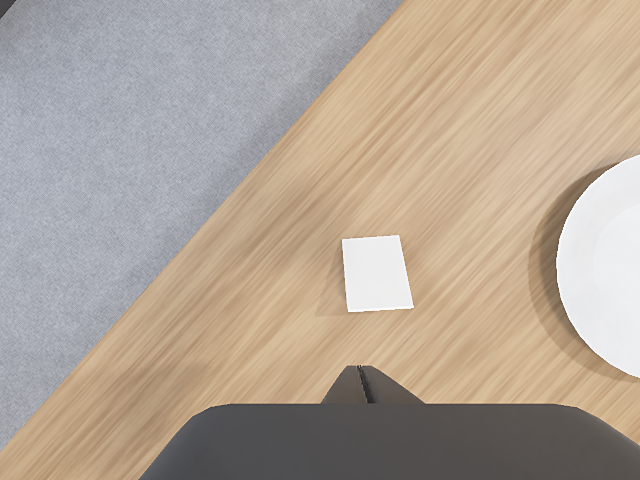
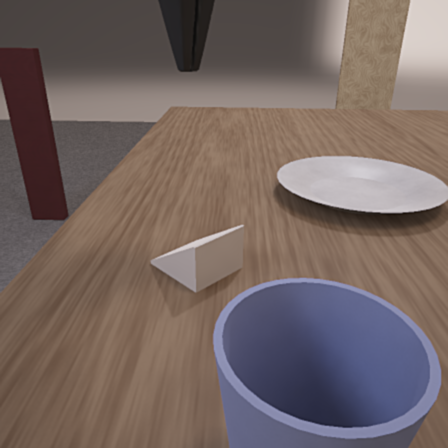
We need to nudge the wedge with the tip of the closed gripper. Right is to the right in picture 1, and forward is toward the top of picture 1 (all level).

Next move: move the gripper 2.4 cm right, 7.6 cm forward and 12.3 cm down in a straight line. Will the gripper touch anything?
No
